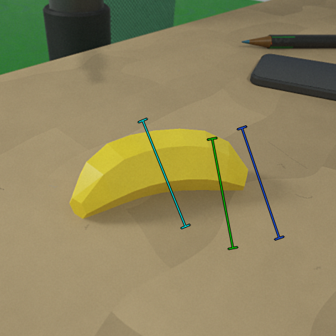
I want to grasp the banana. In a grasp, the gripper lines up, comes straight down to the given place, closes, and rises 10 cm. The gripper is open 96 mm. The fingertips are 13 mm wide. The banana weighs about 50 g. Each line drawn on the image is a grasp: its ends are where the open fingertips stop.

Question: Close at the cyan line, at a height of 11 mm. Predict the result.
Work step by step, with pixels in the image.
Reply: Open fingertips: (142, 120) and (185, 226)
Way in: clear.
The fingers overlap it by 18 mm from their tips.
Width at the pads: 34 mm
Once gripped, the pads press on it about 5° from head-on.
Weight: about 50 g
Center of mass: (160, 167), 3 mm horizontally from the middle of where it's gripped
The pads can hold that.
Answer: It's held firmly, and lifts cleanly.
